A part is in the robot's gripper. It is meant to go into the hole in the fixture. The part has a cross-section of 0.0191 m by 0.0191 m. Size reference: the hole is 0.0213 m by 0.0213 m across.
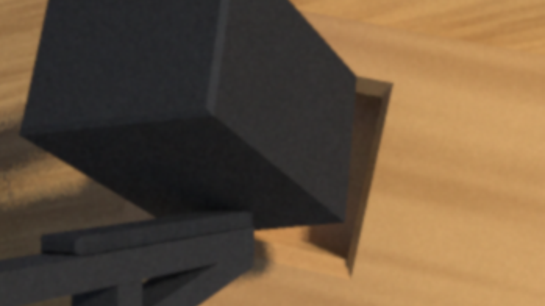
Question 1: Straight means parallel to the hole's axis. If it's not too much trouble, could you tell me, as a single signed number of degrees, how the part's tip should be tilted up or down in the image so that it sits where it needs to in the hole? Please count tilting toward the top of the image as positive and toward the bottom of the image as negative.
+19°

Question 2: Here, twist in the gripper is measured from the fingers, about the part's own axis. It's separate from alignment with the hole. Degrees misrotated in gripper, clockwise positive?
-6°

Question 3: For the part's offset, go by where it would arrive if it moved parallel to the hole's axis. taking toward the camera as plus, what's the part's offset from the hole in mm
+4 mm

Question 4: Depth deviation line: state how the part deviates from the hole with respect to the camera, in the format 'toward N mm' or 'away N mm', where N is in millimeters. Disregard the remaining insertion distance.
toward 4 mm

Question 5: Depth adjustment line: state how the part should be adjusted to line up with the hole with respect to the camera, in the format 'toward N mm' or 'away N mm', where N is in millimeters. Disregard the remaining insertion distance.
away 4 mm

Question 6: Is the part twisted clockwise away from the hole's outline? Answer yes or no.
No
